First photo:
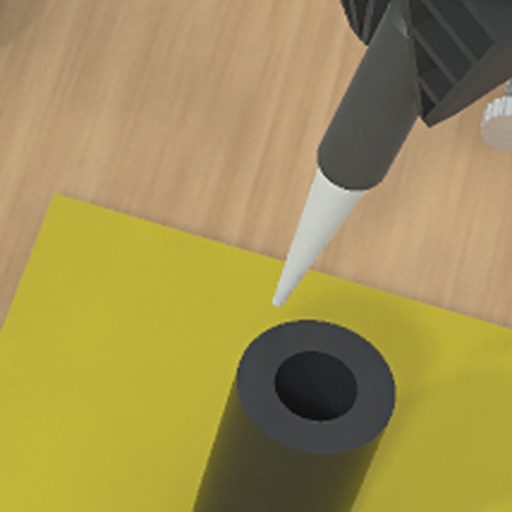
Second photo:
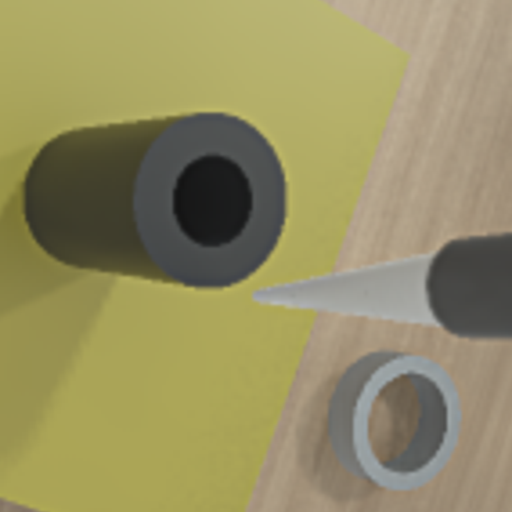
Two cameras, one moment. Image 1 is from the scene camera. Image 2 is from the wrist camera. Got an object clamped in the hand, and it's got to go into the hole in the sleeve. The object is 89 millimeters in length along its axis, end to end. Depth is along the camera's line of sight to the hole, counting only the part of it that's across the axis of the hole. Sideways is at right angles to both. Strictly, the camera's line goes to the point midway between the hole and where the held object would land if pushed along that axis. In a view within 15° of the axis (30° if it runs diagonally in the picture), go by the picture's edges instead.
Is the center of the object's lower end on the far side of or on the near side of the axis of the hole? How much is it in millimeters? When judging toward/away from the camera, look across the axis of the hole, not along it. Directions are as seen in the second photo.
6.9 mm to the far side
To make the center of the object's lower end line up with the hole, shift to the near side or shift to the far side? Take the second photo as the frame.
Near side
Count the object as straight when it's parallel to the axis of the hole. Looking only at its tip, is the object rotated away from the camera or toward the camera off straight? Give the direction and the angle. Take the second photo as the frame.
Away from the camera, 3°
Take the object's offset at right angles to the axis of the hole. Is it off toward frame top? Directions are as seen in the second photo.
No
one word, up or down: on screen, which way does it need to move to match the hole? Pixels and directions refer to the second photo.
up
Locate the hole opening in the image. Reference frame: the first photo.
(316, 385)
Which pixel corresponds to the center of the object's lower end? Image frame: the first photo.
(278, 301)
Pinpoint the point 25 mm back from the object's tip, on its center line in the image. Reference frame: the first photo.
(315, 230)
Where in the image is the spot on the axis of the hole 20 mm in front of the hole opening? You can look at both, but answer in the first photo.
(340, 321)
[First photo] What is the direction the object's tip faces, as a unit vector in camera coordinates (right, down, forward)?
[-0.04, 0.39, 0.92]
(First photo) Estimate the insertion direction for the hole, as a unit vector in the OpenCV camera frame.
[0.01, 0.49, 0.87]
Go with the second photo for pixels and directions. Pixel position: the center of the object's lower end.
(258, 296)
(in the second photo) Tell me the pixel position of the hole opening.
(213, 200)
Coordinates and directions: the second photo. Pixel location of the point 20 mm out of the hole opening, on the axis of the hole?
(285, 202)
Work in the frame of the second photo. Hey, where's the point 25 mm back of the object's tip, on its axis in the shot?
(352, 292)
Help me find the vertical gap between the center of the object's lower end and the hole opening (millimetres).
4.7
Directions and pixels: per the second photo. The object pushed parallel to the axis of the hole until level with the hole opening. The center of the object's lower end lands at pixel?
(241, 293)
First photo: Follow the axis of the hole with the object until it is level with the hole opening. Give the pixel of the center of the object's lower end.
(272, 316)
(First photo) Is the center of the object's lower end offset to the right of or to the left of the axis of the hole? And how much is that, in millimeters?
10.9 mm left
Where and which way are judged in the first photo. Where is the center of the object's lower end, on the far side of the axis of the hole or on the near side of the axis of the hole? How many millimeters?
11.1 mm to the far side
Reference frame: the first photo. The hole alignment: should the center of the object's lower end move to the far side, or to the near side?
Near side
